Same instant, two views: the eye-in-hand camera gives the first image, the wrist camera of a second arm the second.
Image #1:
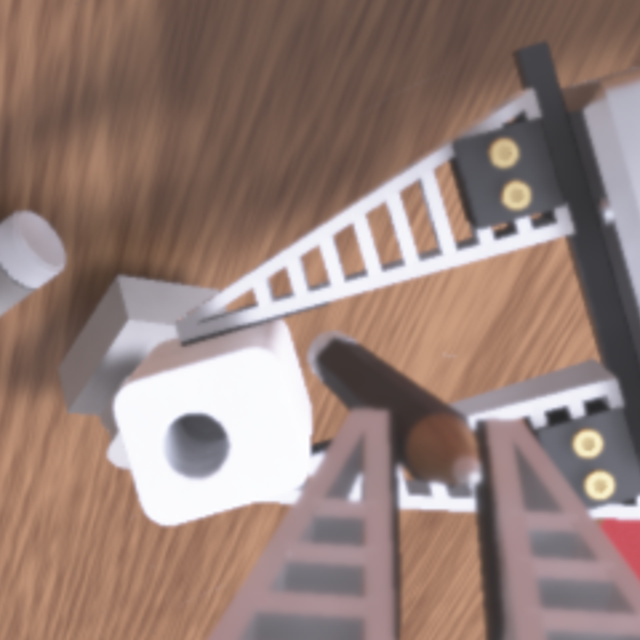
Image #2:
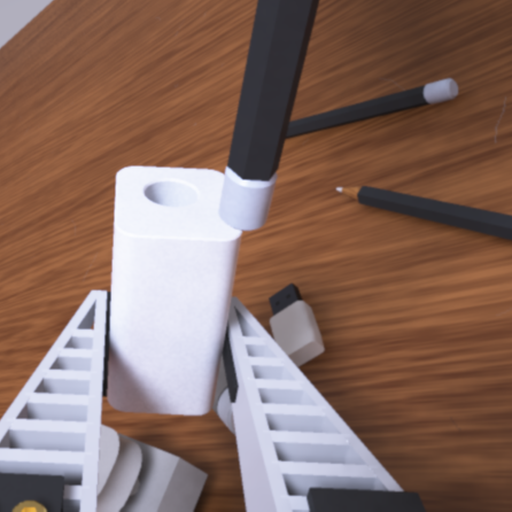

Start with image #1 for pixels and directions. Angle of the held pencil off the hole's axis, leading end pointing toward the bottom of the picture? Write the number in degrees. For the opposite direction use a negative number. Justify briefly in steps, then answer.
Leading end at (332, 355)
50 mm back along its center line: (378, 395)
If it were straight, that would be at (334, 413)
The difference has a component of 17.4 px toward the top of the picture
At about 7.57 px/mm, that's 17.4 / 7.57 = 2.3 mm
Its back end leans asin(2.3 / 50) = 3° that way, so its leading end points toward the bottom of the picture
Final answer: 3
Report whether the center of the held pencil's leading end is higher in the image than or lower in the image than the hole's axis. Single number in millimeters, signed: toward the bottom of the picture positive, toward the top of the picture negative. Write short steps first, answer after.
Leading end at (332, 355), hole at (194, 445)
Gap along the axis ≈ 11.0 mm
Pushed straight in, it lands at (332, 346)
Its miss has a component of 99.5 px toward the top of the picture
Scale that way ≈ 5.78 px/mm
Offset = 99.5 / 5.78 = 17.2 mm
Final answer: -17.2
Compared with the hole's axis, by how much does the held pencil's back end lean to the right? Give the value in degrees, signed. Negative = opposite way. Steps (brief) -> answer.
Leading end at (332, 355)
50 mm back along its center line: (378, 395)
If it were straight, that would be at (334, 413)
The difference has a component of 44.7 px to the right
At about 7.64 px/mm, that's 44.7 / 7.64 = 5.9 mm
Its back end leans asin(5.9 / 50) = 7° that way, so its leading end points to the left
Final answer: 7
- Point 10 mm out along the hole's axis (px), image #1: (189, 458)
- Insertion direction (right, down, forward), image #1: [0.00, -0.06, 1.00]
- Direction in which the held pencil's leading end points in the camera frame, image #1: [-0.11, -0.01, 0.99]
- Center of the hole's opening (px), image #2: (171, 192)
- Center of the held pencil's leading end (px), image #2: (241, 218)
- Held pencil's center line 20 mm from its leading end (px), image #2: (262, 119)
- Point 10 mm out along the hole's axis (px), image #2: (175, 151)
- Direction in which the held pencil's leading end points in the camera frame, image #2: [-0.04, 0.79, 0.62]
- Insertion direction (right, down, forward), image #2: [-0.03, 0.86, 0.51]
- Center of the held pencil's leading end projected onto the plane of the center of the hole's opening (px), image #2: (233, 269)
